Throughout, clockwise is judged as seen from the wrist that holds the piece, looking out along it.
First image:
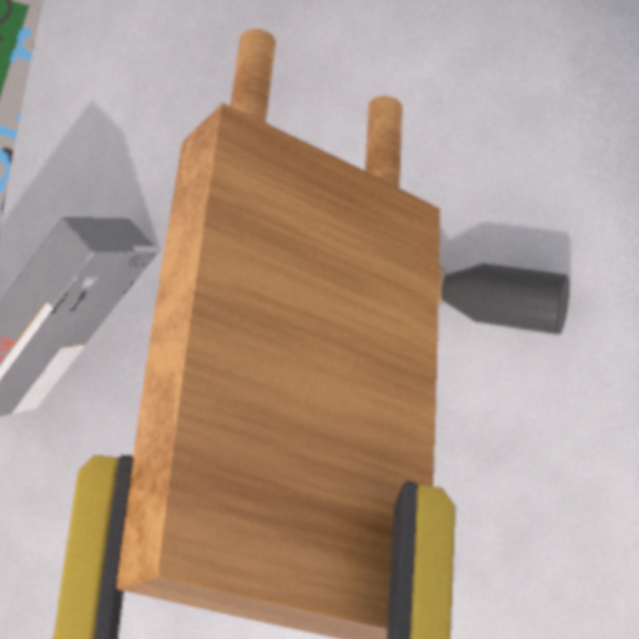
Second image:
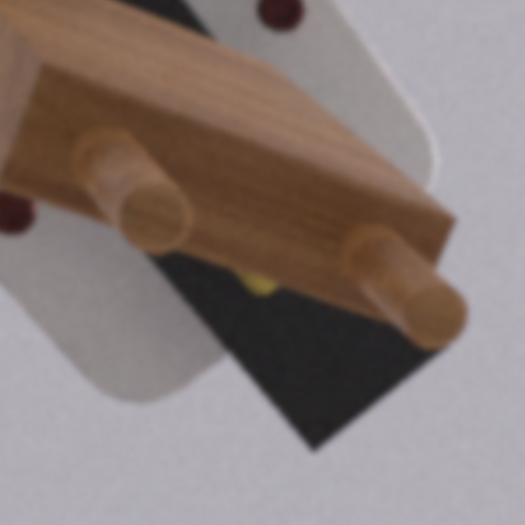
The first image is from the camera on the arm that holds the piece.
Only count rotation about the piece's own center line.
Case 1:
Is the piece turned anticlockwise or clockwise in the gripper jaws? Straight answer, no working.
clockwise

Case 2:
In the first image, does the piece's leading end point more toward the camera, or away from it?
away
